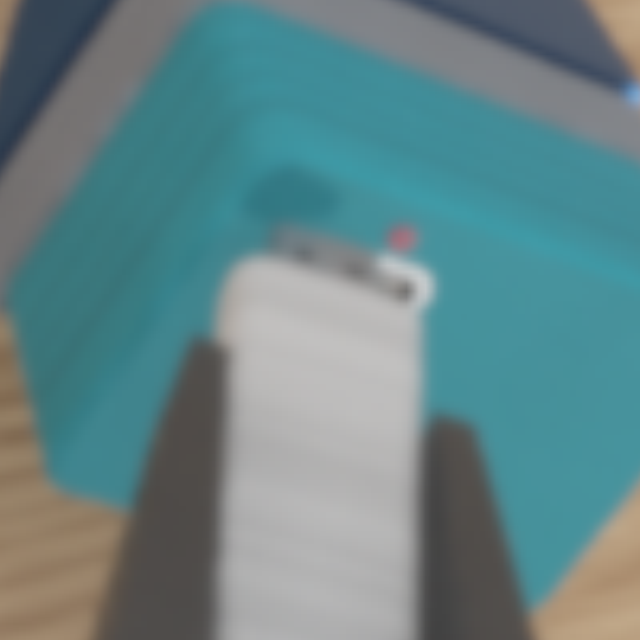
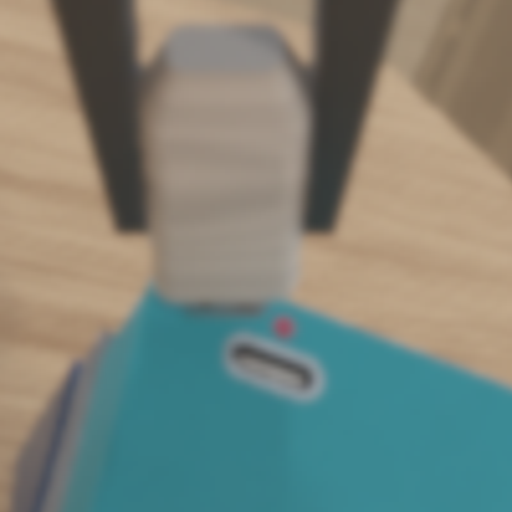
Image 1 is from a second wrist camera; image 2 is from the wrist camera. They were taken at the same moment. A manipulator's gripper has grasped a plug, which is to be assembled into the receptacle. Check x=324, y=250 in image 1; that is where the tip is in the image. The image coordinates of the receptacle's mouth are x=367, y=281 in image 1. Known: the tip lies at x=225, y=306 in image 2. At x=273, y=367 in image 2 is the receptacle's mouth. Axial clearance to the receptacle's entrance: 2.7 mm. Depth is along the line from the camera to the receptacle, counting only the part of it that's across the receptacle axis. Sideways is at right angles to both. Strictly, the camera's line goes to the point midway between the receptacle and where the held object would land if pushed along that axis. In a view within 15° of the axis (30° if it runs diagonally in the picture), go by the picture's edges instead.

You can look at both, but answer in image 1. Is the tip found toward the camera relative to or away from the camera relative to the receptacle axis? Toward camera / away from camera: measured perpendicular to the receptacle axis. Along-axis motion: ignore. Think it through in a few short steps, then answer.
Image 1: tip at x=324, y=250, receptacle at x=367, y=281
Image 2: tip at x=225, y=306, receptacle at x=273, y=367
Let g be the gap along the axis, d the offset away from image 1's camera, and s the offset to the right in image 1
s ≈ -1.9 mm
In image 1 it looks -3.2 mm out along the axis: 0.69 g + 0.72 d + 0.01 s = -3.2
In image 2 it looks -7.2 mm across the axis (right is positive): 0.97 d + 0.26 s = -7.2
Solving: g = 2.6 mm, d = -6.9 mm
Answer: toward
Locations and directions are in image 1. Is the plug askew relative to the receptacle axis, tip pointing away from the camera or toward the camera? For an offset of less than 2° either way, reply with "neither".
away
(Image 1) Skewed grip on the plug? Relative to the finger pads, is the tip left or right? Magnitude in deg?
0°
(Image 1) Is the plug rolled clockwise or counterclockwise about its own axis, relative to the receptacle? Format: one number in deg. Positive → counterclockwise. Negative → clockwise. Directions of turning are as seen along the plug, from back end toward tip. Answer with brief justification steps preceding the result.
Across its tip, its midline runs from x=269, y=232 to x=380, y=267
Matched to the receptacle, that would run from x=275, y=221 to x=373, y=278
So it's rolled about 14° counterclockwise
Answer: +14
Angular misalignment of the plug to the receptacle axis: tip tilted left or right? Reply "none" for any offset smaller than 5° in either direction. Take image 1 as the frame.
right
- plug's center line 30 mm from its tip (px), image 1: x=303, y=551
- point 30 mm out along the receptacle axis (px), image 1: x=503, y=599
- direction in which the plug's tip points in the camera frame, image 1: [0.03, -0.38, 0.93]
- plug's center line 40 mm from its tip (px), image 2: x=225, y=73
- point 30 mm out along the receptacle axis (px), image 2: x=396, y=221
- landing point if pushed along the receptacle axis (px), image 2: x=216, y=318
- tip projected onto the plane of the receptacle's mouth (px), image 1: x=314, y=225
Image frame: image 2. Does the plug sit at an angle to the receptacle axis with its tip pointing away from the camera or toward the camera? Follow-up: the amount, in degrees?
away, 12°
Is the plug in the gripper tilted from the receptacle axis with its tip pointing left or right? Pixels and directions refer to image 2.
right
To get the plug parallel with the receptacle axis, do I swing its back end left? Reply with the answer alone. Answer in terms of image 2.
no
